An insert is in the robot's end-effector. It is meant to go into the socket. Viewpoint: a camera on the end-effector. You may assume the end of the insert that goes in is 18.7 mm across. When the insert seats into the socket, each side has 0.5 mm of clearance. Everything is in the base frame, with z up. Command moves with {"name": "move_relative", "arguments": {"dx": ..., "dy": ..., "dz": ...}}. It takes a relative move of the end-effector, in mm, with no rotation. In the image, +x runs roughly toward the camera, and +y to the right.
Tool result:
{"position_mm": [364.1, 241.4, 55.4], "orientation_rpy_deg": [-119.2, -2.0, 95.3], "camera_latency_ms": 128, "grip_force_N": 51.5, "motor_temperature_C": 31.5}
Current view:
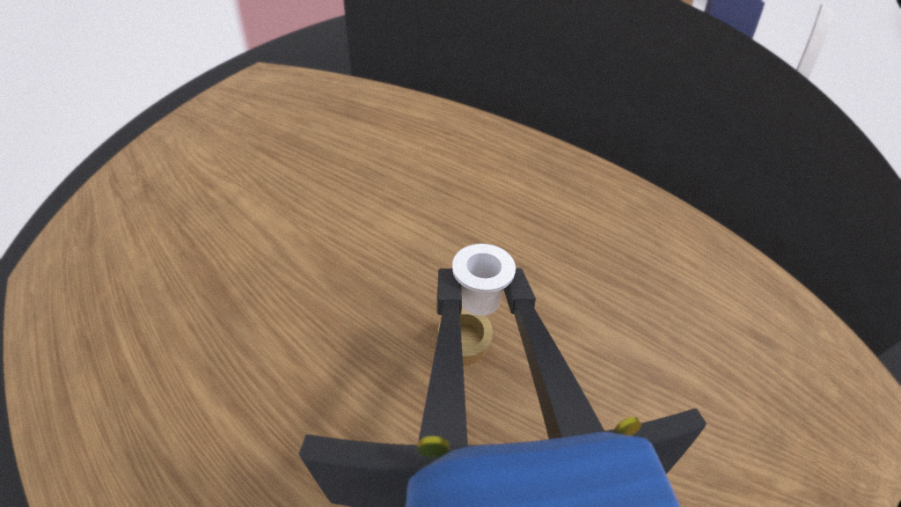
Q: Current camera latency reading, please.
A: 128 ms
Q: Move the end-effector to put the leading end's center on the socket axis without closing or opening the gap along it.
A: {"name": "move_relative", "arguments": {"dx": 2.3, "dy": -3.7, "dz": 0.0}}
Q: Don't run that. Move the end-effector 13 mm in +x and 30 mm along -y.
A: {"name": "move_relative", "arguments": {"dx": 13.0, "dy": -30.0, "dz": 0.0}}
